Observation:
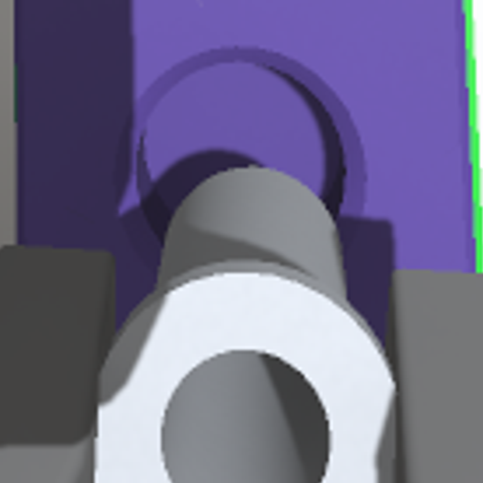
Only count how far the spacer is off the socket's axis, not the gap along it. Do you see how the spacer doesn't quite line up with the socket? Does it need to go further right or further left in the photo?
It needs to go further left.
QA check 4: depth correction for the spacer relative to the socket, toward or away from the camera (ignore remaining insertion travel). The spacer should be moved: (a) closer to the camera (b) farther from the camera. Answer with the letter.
a
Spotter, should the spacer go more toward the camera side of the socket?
Yes
